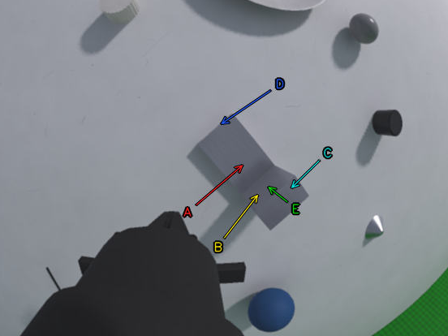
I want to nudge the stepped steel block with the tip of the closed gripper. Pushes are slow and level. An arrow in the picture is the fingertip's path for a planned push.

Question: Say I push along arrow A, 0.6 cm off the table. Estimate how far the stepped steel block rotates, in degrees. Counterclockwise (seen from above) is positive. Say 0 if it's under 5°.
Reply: -29
